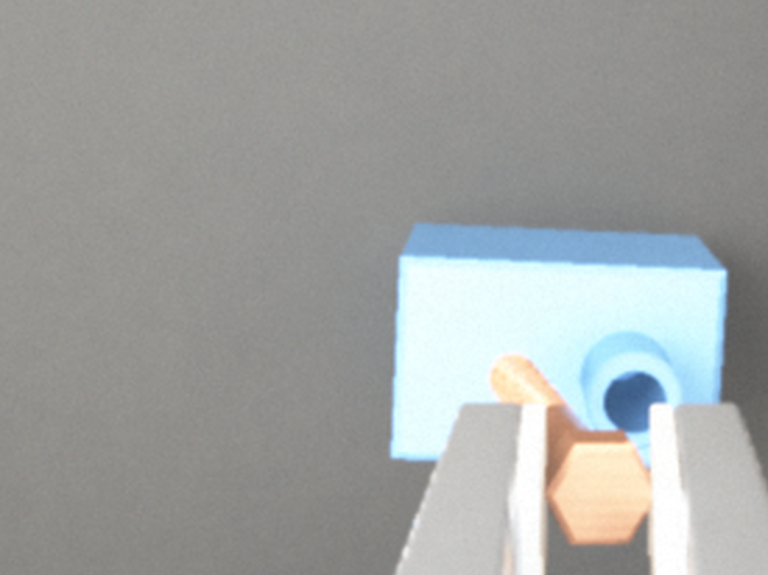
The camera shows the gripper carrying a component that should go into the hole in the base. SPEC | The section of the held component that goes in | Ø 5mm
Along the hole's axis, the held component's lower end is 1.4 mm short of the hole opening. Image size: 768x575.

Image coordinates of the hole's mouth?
[635, 402]
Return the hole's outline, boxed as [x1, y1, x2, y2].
[603, 370, 667, 433]
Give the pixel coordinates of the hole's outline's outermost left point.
[602, 402]
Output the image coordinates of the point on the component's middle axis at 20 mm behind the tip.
[553, 429]
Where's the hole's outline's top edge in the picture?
[635, 370]
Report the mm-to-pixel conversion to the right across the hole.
10.0
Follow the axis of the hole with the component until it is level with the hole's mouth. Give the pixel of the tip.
[512, 373]
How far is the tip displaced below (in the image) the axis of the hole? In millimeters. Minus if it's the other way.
-3.0
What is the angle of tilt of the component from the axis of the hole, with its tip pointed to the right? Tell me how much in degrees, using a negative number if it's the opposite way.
-10
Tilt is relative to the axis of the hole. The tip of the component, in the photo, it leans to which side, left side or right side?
left
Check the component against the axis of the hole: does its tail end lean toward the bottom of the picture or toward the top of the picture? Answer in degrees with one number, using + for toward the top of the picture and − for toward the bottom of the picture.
-1
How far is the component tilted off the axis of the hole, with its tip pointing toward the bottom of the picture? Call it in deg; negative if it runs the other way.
-1
